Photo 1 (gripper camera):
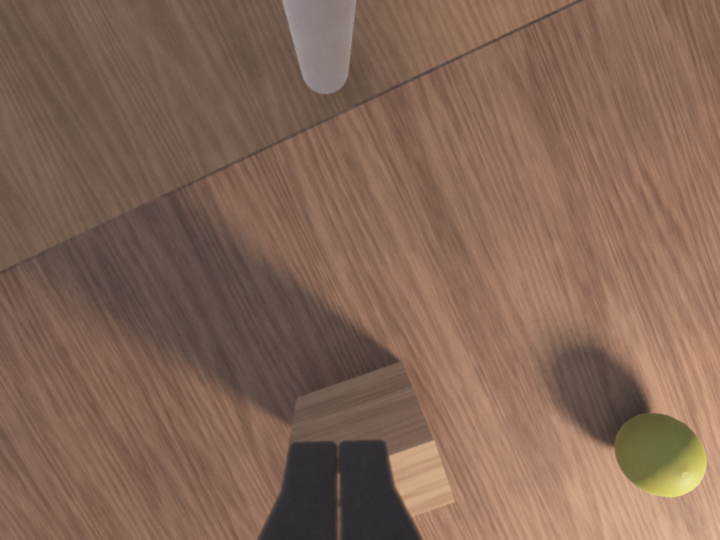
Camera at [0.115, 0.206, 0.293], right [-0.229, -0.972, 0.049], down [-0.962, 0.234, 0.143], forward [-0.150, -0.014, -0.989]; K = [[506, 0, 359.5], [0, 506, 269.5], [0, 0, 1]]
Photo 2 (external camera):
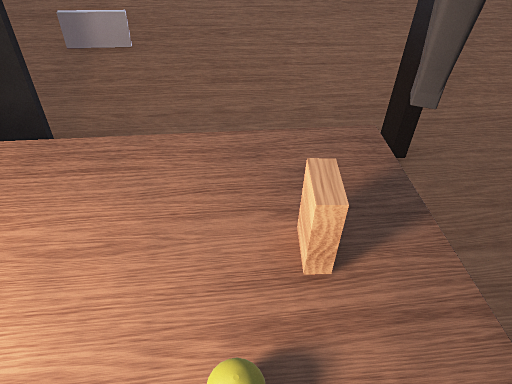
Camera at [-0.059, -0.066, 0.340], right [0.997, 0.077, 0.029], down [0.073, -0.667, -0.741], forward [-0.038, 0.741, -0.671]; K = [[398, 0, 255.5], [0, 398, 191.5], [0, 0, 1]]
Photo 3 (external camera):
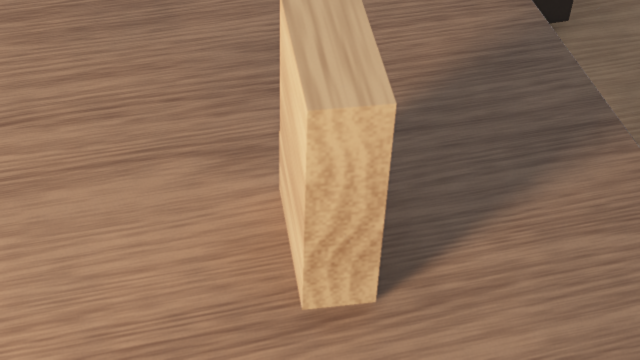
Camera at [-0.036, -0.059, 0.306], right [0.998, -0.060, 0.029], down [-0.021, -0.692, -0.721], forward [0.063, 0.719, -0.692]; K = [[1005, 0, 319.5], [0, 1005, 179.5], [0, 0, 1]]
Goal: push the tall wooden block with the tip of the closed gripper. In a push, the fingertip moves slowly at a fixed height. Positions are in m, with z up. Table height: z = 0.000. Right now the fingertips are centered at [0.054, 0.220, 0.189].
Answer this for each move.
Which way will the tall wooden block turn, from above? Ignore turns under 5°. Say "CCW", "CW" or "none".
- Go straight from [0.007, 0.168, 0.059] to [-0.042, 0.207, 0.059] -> CW
